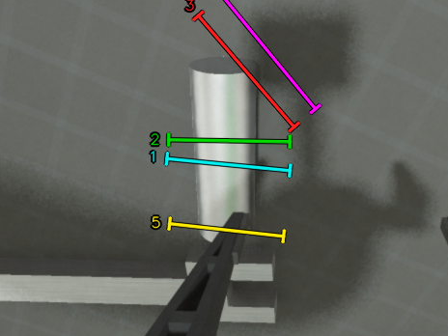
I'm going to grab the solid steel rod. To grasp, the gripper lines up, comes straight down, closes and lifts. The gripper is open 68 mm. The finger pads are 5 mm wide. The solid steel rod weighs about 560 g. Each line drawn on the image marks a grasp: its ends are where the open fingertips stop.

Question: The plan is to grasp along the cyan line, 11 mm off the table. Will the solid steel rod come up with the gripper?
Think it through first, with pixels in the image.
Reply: Open fingertips: (166, 158) and (289, 170)
Way in: clear.
The fingers overlap it by 20 mm from their tips.
Width at the pads: 30 mm
Once gripped, the pads press on it head-on.
Weight: about 560 g
Center of mass: (225, 151), 11 mm horizontally from the middle of where it's gripped
The pads can hold that.
Answer: Yes.
